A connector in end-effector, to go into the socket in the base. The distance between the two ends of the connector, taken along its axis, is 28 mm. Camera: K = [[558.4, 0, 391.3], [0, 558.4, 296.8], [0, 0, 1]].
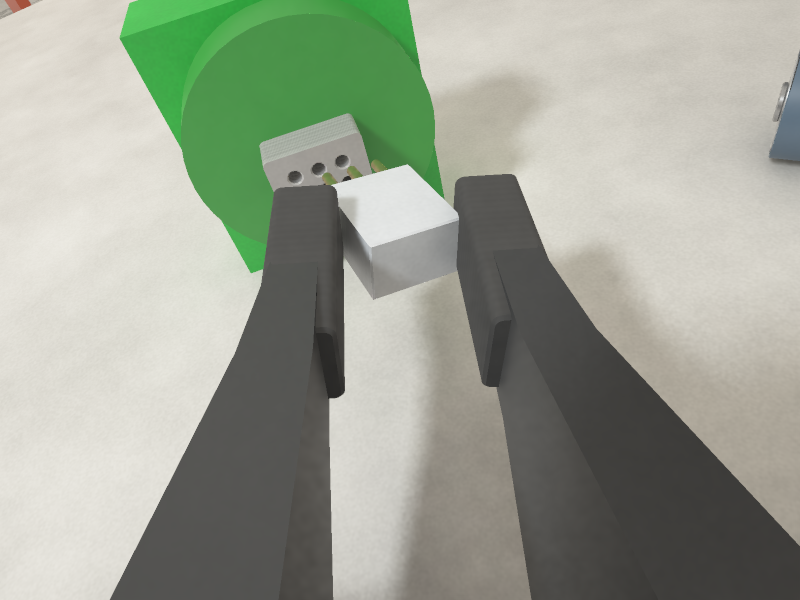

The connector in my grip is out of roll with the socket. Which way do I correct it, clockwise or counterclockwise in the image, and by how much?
Counterclockwise, by 11°.
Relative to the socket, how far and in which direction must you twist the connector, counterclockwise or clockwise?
Twist it 11° counterclockwise.
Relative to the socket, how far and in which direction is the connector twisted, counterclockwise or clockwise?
It's twisted 11° clockwise.
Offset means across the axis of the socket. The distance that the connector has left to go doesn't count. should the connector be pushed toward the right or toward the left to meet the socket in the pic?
toward the left
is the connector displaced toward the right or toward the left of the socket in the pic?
toward the right
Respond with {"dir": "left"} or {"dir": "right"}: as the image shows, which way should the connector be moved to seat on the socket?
{"dir": "left"}
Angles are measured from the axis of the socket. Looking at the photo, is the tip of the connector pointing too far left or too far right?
It's pointing too far left.
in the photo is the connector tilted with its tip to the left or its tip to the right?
left
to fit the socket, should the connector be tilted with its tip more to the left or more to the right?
right
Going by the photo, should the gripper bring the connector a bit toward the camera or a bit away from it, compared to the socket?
A bit away from the camera, 1.9 mm.
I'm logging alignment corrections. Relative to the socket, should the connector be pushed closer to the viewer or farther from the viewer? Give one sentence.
It should be pushed farther from the viewer.
